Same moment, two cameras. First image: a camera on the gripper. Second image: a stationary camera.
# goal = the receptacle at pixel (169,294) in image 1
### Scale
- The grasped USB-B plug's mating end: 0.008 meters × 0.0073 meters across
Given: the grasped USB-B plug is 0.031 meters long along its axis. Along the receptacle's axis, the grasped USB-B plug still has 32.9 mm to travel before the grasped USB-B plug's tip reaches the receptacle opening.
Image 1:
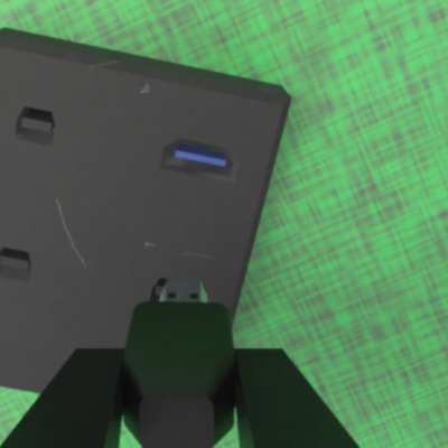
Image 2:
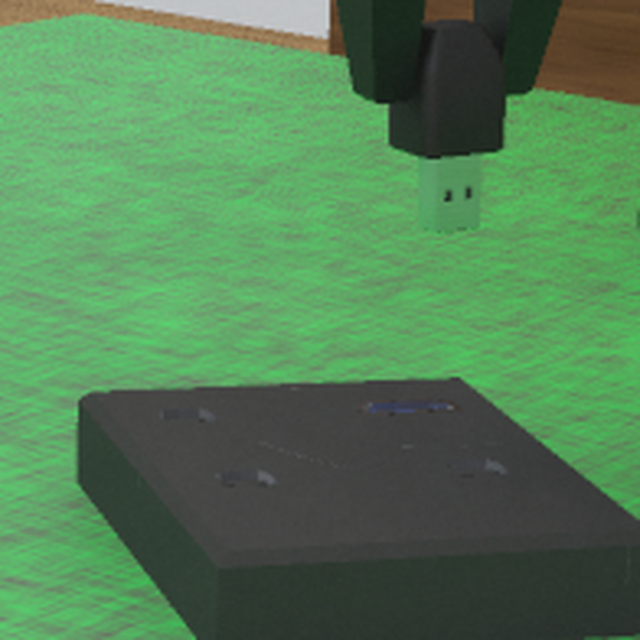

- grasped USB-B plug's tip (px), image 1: (183, 299)
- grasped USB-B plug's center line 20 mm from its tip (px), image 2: (447, 96)
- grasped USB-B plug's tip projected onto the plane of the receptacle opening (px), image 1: (182, 221)
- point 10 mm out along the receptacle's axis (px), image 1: (168, 318)
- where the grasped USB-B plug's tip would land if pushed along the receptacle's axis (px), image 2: (432, 432)
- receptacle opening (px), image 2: (476, 467)
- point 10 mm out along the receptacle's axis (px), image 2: (481, 403)

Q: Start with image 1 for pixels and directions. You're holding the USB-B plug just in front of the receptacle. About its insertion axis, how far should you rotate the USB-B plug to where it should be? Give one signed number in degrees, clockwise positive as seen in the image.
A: +12°

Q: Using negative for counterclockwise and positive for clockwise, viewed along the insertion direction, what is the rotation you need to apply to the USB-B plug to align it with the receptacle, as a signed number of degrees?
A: +12°

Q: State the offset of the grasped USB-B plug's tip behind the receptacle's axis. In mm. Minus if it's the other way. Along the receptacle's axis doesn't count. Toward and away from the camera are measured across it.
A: -18.2

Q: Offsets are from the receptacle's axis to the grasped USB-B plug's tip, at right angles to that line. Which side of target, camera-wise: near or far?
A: Near.

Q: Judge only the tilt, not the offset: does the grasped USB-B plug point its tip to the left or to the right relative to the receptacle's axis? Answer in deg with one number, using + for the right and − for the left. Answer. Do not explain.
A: 2

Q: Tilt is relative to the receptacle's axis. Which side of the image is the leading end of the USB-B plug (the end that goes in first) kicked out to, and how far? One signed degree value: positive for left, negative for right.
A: -2°
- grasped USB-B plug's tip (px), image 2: (445, 226)
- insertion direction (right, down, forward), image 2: [-0.05, 0.93, 0.37]

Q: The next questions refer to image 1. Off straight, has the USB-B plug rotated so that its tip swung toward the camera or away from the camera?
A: Away from the camera

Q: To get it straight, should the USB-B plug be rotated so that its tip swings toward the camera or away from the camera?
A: Toward the camera

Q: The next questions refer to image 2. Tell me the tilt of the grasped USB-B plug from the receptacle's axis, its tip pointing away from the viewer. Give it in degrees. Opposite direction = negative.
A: 0

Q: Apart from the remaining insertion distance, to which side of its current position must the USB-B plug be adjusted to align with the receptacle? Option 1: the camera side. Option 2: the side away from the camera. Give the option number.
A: 1

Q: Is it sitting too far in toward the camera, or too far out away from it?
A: Too far out away from it
